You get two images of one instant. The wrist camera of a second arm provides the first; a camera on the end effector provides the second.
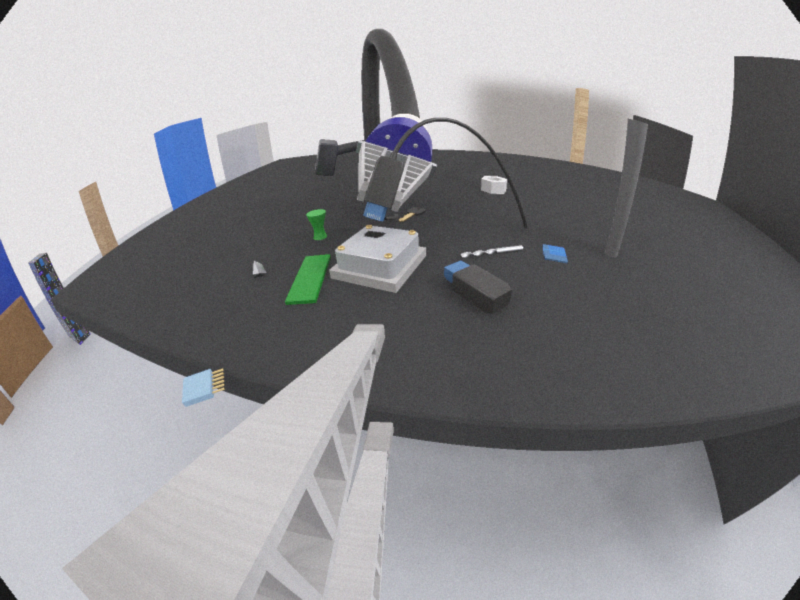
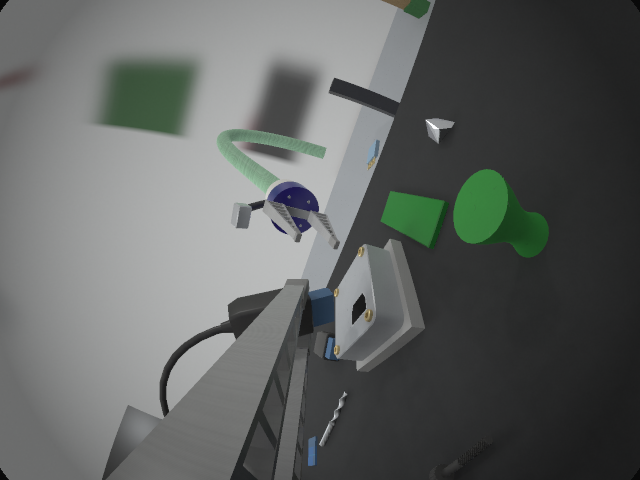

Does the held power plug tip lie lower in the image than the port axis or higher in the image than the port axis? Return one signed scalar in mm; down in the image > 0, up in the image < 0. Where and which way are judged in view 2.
0
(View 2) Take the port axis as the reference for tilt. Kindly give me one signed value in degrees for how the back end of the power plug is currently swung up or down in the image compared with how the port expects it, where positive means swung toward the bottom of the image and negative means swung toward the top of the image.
+26°
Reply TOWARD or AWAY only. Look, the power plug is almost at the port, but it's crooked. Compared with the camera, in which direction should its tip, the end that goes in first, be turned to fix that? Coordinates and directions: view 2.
TOWARD
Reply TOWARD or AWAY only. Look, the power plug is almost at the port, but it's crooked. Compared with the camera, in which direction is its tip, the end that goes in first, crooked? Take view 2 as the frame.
AWAY
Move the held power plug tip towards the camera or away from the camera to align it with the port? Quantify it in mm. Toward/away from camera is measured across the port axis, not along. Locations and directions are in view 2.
towards, 2 mm
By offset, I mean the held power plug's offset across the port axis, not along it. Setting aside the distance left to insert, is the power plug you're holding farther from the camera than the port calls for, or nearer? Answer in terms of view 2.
Farther
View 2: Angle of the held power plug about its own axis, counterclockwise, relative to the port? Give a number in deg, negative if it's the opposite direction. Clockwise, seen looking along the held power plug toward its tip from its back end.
24
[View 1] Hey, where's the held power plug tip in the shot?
[373, 218]
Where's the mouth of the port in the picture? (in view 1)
[373, 234]
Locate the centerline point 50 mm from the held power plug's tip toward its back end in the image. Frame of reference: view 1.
[390, 164]
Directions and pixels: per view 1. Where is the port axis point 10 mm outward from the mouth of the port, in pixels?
[372, 224]
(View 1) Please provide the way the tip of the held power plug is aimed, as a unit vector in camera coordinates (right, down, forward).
[-0.31, 0.90, 0.32]
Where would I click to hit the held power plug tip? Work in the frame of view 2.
[329, 302]
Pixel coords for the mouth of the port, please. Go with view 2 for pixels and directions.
[358, 308]
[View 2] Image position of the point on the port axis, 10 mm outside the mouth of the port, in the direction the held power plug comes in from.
[342, 305]
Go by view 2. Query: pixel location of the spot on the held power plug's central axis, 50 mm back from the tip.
[240, 324]
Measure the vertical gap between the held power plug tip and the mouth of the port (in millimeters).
17 mm
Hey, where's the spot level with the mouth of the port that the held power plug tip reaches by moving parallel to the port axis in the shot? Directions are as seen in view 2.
[356, 307]
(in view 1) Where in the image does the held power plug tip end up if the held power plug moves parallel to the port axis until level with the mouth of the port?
[374, 235]
